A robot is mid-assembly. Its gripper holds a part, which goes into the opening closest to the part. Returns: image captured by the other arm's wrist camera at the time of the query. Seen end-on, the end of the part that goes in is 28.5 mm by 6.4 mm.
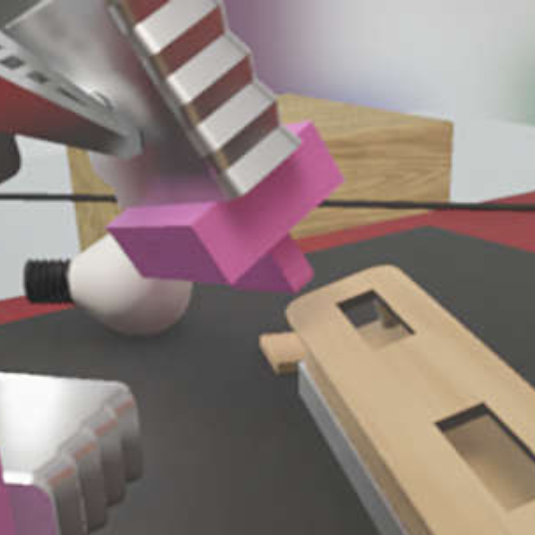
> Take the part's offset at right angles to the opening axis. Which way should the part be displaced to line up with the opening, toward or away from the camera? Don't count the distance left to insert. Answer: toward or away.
toward
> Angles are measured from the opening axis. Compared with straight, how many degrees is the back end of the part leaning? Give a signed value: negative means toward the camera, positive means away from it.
-2°
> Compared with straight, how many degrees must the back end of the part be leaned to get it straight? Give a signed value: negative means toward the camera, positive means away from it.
+2°
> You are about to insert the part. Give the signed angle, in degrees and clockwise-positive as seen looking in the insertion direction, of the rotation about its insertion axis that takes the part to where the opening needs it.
+25°
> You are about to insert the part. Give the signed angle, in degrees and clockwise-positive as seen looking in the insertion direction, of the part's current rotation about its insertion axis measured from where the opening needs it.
-25°
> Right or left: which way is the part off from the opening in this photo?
It's off to the left.
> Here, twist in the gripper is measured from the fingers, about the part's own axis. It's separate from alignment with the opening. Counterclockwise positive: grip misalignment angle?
-11°
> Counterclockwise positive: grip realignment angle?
+11°
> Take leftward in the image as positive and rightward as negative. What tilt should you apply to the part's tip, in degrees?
12°
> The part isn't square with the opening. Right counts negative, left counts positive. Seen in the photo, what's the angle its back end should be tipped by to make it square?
-12°
